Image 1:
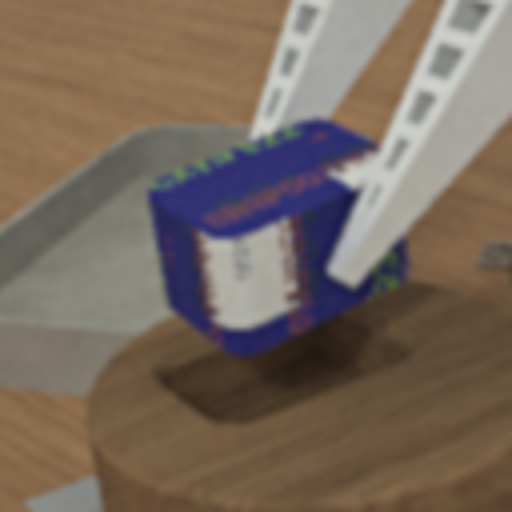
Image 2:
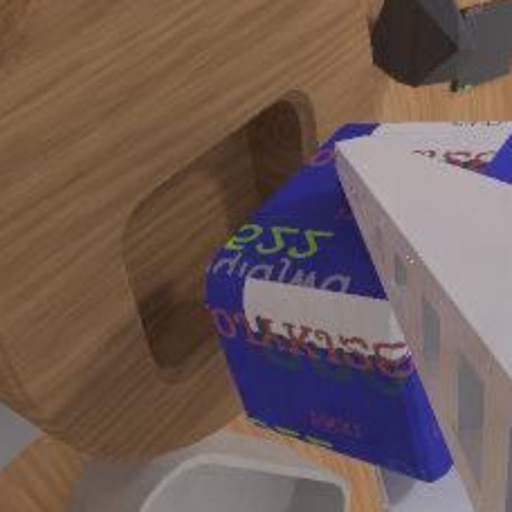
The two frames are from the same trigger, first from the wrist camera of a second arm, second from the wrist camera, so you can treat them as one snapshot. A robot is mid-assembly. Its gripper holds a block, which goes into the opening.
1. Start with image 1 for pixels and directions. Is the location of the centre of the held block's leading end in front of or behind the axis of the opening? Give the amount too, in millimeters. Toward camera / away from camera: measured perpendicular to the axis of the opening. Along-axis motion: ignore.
behind, 2 mm

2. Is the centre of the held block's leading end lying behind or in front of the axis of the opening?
behind

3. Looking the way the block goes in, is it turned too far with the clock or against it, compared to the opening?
Against it

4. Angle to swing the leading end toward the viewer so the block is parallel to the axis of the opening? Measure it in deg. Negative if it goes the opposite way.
+8

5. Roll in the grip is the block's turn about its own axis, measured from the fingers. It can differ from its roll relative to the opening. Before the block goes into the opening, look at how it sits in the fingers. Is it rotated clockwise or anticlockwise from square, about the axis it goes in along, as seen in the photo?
It's rotated anticlockwise from square.

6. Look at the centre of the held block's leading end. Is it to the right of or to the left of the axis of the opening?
right

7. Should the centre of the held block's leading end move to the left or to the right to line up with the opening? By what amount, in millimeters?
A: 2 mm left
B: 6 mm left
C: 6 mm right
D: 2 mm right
A

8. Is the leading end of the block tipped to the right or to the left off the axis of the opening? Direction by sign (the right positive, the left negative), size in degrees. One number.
+1

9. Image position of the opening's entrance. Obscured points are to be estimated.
[284, 358]

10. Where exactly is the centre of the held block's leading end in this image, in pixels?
[288, 289]

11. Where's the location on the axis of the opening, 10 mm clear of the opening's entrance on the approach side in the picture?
[280, 314]

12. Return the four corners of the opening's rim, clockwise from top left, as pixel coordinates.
[150, 367], [331, 300], [421, 348], [229, 426]

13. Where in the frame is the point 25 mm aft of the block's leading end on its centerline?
[275, 180]

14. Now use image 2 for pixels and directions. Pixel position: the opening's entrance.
[237, 236]

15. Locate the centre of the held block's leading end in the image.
[302, 269]

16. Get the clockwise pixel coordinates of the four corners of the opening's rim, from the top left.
[121, 227], [304, 88], [324, 242], [168, 388]

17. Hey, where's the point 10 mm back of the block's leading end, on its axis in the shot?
[364, 278]

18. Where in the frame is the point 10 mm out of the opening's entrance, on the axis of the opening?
[288, 250]

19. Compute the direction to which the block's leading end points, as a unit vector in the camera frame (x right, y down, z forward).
[-0.67, -0.12, 0.74]

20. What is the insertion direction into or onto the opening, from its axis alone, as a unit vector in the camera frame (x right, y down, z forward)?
[-0.65, -0.25, 0.72]

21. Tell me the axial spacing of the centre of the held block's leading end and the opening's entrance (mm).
15 mm

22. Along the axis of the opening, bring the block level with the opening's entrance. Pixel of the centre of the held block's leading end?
[227, 247]

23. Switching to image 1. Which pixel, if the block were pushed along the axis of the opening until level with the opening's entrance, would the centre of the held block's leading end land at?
[295, 353]
